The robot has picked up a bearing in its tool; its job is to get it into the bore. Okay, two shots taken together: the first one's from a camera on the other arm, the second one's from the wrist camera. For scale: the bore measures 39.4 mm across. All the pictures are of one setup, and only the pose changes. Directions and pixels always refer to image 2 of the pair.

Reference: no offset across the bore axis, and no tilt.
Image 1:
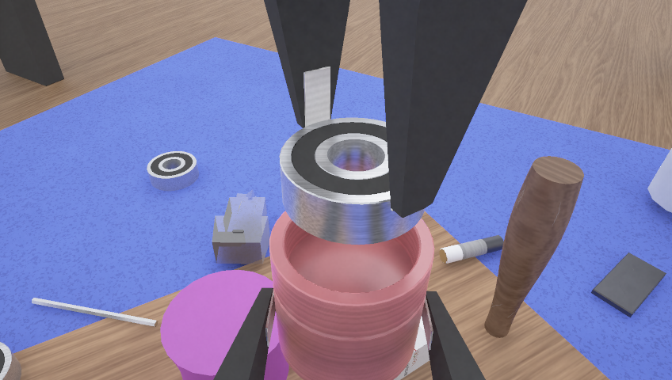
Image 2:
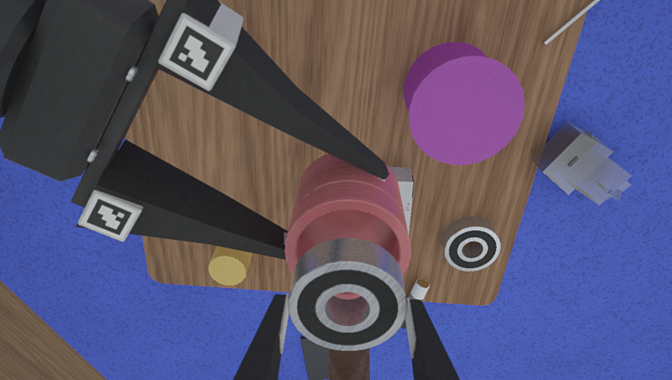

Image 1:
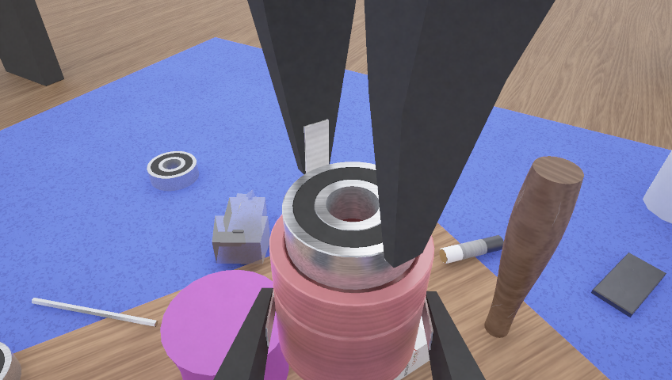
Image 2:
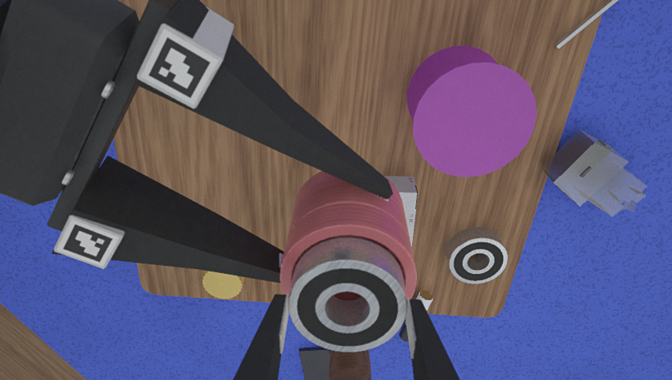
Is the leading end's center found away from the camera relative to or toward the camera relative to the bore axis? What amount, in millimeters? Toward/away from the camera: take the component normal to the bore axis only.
away, 0.1 mm
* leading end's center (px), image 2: (348, 284)
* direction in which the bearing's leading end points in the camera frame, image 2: [0.04, -0.45, 0.89]

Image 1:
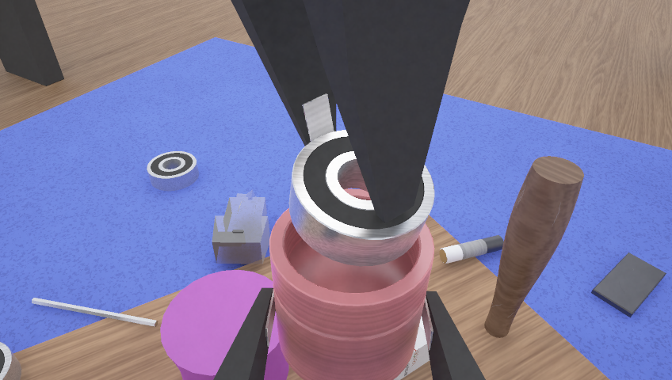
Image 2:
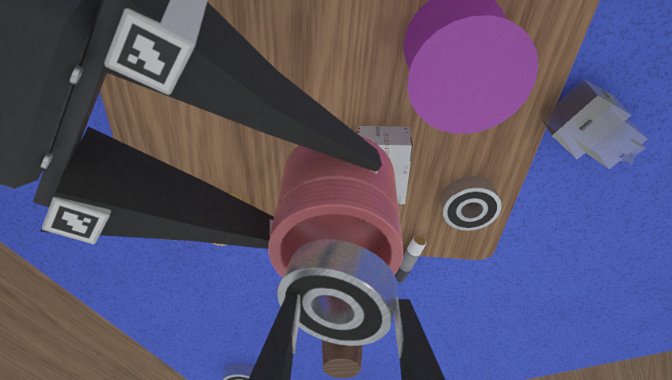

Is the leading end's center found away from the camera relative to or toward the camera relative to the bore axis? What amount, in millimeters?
away, 3.0 mm
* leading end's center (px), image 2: (342, 280)
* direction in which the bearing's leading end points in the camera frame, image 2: [0.27, -0.61, 0.75]

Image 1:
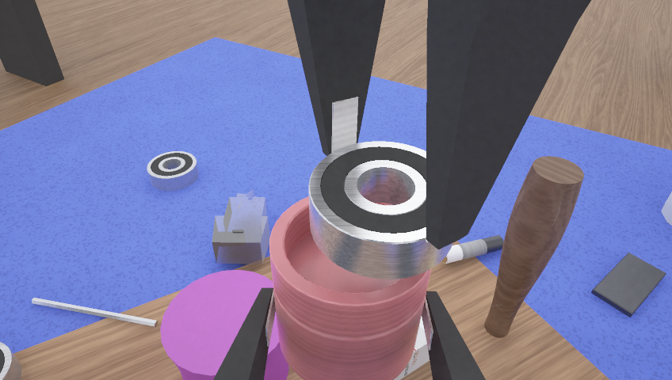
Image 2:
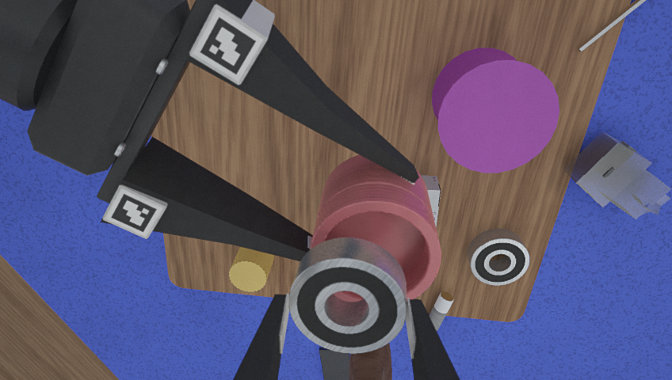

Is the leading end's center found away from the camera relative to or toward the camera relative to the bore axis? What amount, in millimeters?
away, 3.4 mm
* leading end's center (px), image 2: (350, 285)
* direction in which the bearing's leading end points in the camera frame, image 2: [0.12, -0.42, 0.90]

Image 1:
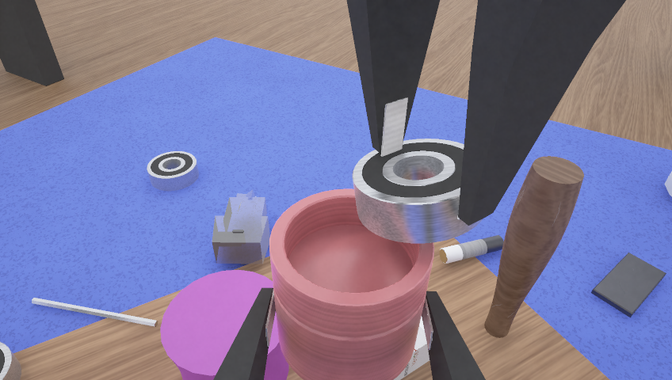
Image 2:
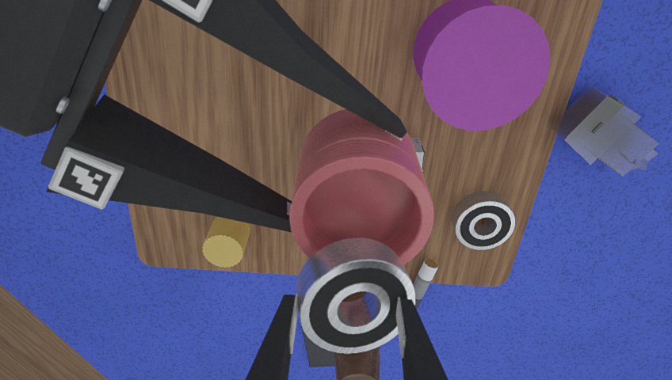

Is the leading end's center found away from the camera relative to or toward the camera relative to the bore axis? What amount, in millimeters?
away, 22.7 mm
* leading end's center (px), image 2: (350, 285)
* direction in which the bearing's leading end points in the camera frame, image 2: [-0.19, -0.44, 0.88]

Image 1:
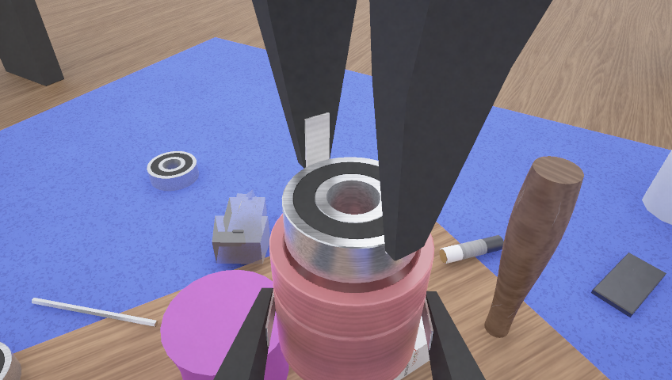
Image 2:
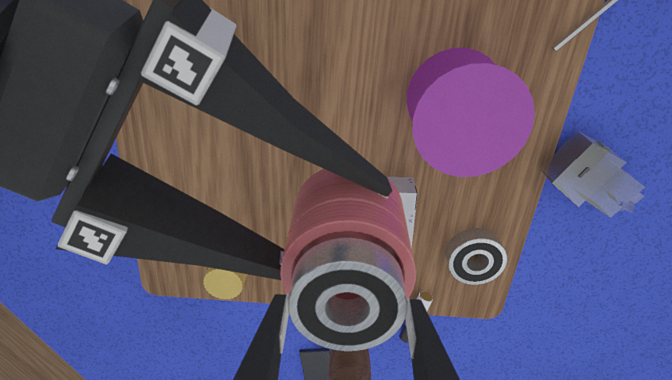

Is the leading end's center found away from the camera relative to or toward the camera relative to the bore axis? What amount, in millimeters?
toward, 0.2 mm
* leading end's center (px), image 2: (347, 283)
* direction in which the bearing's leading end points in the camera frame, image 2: [0.03, -0.48, 0.88]
